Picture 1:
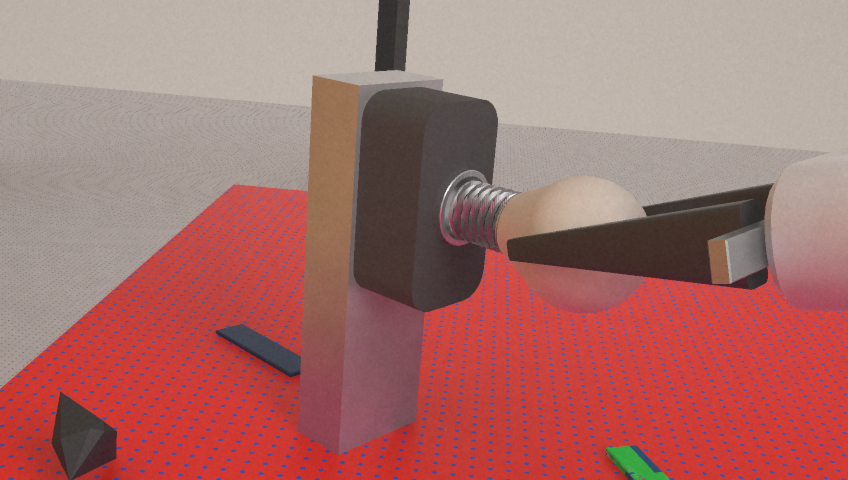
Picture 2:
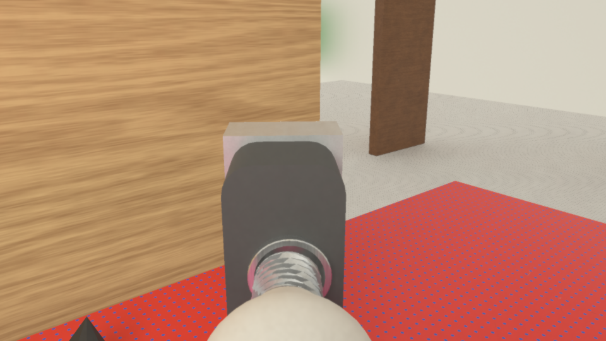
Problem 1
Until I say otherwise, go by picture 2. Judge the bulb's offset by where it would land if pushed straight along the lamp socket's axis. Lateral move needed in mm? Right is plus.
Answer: 0.9 mm

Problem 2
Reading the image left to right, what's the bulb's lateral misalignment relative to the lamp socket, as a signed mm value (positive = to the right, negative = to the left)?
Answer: -0.9 mm

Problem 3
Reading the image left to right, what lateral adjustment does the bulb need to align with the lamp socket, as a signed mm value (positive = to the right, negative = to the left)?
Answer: +0.9 mm
